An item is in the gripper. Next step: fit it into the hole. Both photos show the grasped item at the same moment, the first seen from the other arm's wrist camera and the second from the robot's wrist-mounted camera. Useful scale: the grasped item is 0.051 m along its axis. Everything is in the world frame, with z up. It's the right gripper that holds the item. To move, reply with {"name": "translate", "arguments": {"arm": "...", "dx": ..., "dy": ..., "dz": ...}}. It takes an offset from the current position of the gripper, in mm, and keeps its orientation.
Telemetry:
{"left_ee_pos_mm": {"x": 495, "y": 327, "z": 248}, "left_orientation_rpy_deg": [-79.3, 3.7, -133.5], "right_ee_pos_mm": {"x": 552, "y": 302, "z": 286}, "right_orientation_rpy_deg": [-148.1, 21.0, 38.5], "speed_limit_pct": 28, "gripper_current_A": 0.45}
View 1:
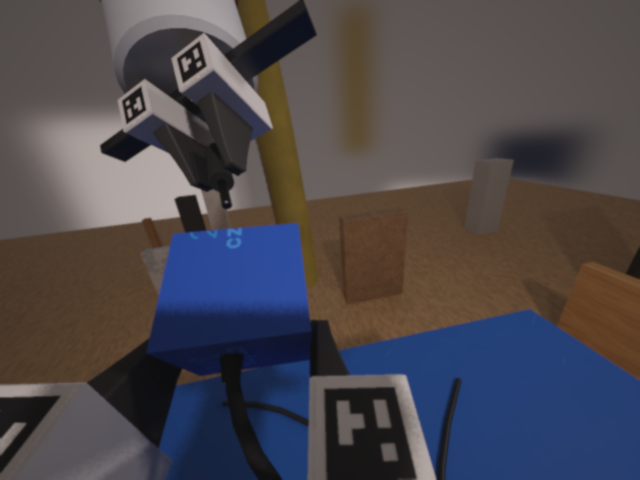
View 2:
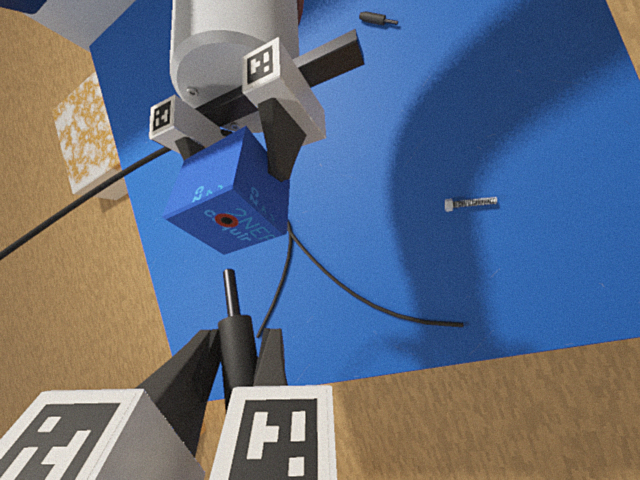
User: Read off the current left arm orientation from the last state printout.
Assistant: [-79.3, 3.7, -133.5]
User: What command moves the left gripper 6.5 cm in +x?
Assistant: {"name": "translate", "arguments": {"arm": "left", "dx": 65, "dy": 0, "dz": 0}}
